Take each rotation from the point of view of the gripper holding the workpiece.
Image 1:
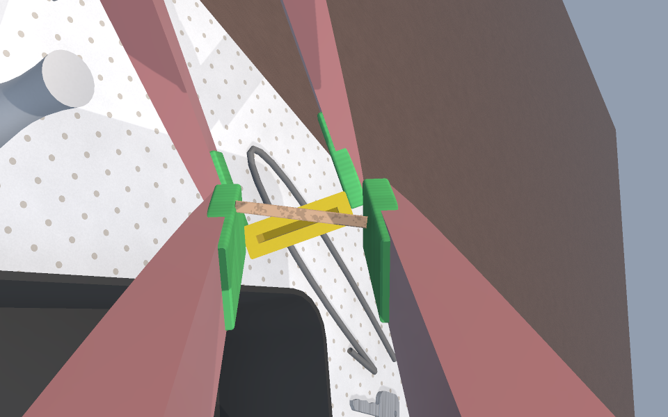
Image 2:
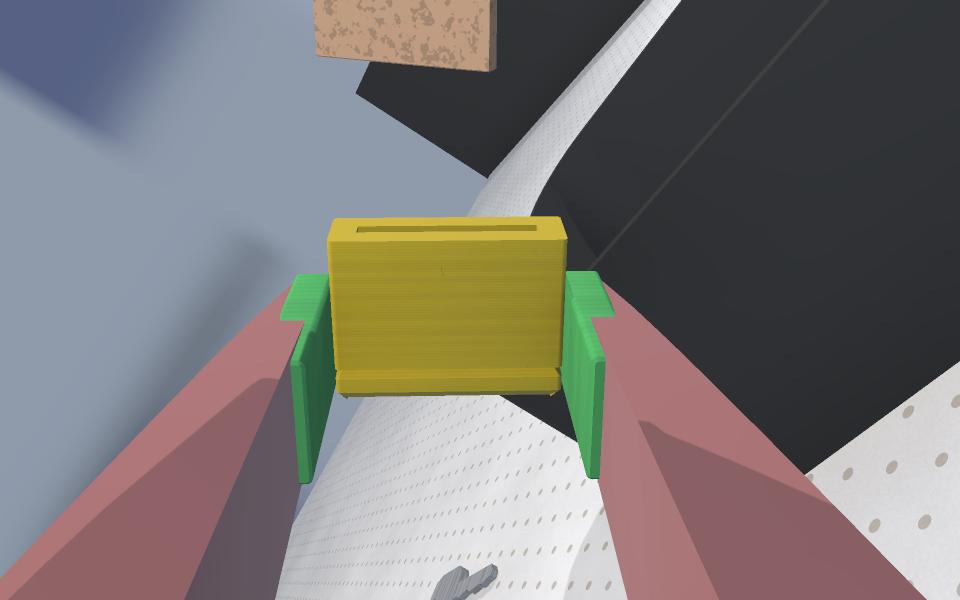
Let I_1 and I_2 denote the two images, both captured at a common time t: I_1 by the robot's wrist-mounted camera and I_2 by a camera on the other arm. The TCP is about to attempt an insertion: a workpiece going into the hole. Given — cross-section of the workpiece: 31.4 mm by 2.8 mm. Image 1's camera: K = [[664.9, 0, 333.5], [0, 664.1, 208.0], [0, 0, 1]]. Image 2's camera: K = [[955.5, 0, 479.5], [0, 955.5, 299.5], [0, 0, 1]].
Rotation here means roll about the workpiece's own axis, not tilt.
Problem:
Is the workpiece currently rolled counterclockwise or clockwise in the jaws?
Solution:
Clockwise
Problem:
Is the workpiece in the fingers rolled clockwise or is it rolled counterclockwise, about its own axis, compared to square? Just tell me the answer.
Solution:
Clockwise
